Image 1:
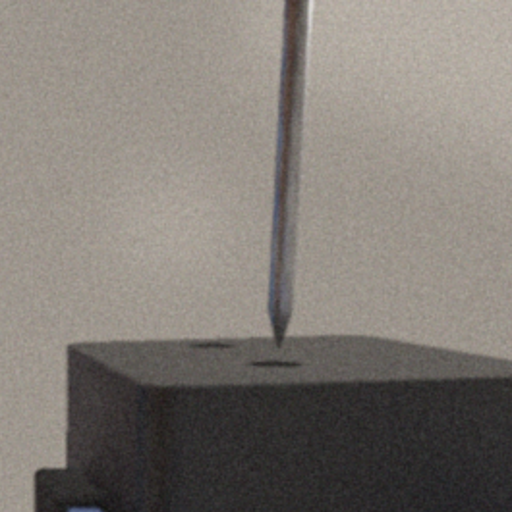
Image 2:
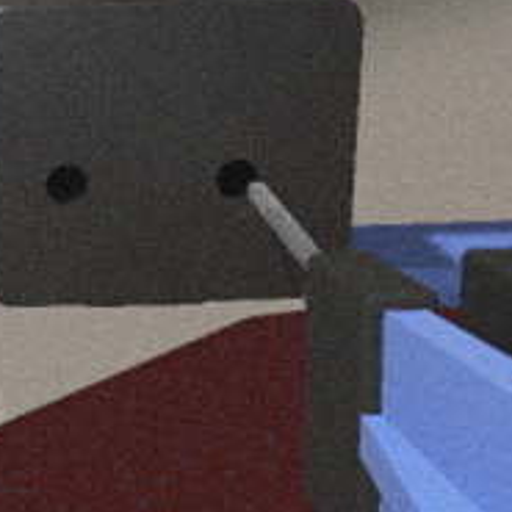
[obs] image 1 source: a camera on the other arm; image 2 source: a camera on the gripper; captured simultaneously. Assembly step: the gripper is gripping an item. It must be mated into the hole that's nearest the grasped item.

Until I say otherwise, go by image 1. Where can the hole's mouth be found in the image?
[274, 364]

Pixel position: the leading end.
[278, 348]

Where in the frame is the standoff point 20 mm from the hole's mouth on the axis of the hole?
[285, 143]

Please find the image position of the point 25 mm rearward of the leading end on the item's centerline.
[294, 64]

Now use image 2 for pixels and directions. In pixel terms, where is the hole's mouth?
[237, 179]

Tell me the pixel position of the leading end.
[250, 183]

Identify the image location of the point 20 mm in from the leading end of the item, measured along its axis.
[292, 234]

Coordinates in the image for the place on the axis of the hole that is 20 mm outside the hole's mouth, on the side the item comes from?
[276, 230]

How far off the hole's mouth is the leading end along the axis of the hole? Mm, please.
1.6 mm

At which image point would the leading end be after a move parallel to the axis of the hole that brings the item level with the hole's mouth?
[247, 180]

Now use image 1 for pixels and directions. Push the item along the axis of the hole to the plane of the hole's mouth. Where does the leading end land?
[277, 365]
